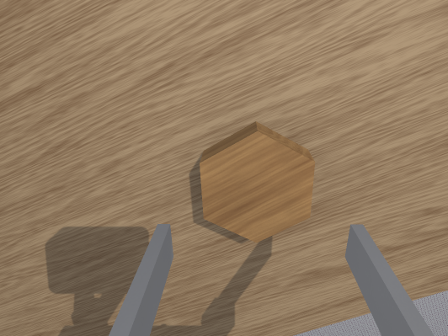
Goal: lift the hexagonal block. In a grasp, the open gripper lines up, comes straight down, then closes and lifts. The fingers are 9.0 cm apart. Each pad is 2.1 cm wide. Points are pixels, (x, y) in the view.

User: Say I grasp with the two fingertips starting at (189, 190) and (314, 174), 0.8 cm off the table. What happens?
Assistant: It's held firmly, and lifts cleanly.
